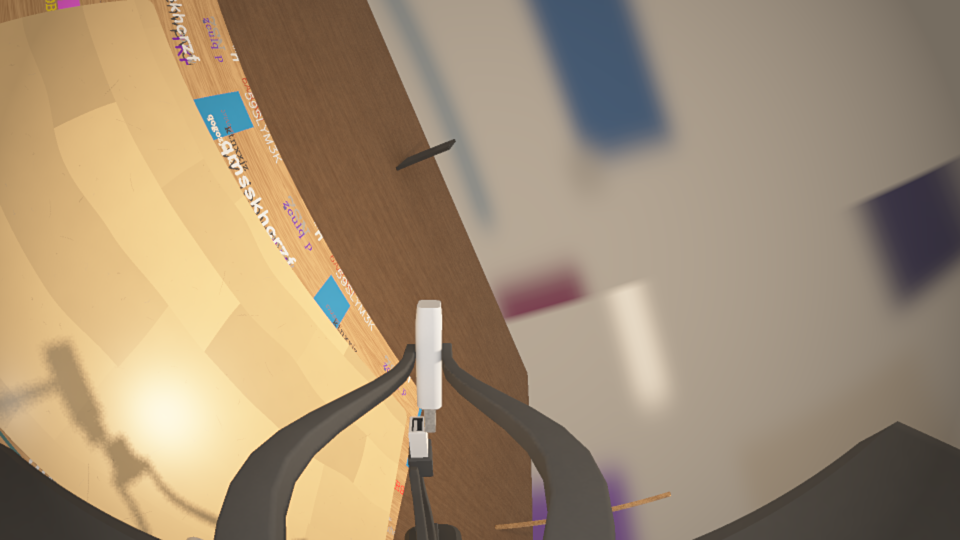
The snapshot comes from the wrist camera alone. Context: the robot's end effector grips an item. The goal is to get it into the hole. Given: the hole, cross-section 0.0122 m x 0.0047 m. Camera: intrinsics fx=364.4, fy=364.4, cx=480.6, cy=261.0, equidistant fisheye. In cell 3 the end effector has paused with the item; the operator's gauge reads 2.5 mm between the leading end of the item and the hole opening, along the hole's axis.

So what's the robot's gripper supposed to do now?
Tilt the item's rear end 3° left, pivoting on its tip. Twist it 2° counterclockwise, as seen from its rear end. Shift the item 5.5 mm left and 6.1 mm to the far side. Then guide it straight in.
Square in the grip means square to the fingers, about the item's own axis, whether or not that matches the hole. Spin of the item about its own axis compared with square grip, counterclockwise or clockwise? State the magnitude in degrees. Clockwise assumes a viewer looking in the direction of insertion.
0°
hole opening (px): (417, 424)
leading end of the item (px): (430, 425)
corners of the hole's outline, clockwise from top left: (412, 417), (422, 417), (422, 430), (411, 431)
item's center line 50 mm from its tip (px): (429, 310)
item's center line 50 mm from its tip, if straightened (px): (422, 310)
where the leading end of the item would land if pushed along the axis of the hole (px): (430, 430)
